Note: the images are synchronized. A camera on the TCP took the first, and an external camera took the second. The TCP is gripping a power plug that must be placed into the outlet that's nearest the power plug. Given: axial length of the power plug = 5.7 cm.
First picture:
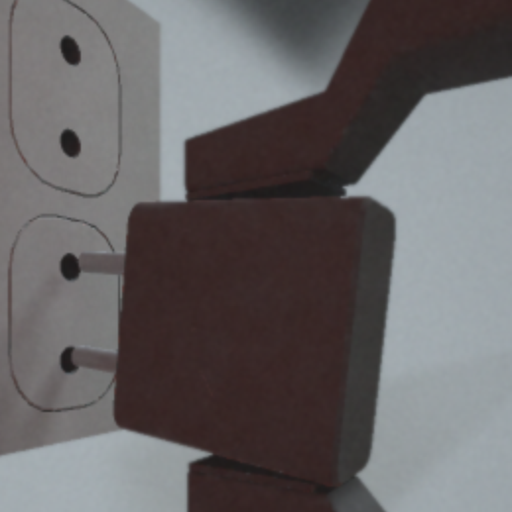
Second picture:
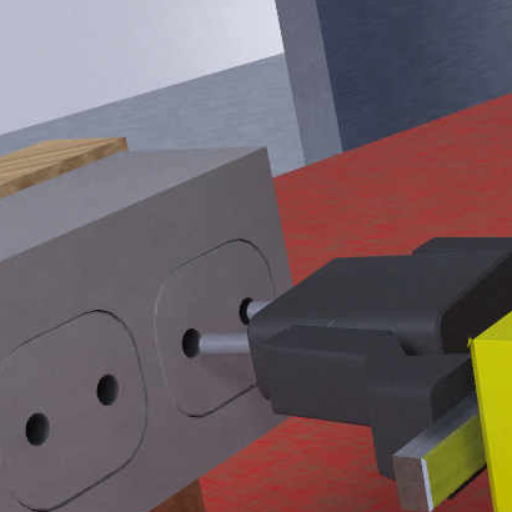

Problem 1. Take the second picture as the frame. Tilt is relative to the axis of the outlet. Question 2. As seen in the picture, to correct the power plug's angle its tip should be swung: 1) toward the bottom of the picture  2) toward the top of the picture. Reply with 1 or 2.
2
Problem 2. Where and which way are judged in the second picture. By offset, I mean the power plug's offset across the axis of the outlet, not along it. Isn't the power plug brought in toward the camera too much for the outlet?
Yes
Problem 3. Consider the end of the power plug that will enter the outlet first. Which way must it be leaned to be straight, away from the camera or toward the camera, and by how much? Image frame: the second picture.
Away from the camera, 5.9°
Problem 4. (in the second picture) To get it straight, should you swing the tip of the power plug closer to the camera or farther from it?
farther
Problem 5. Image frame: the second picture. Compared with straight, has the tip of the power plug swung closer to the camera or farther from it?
closer
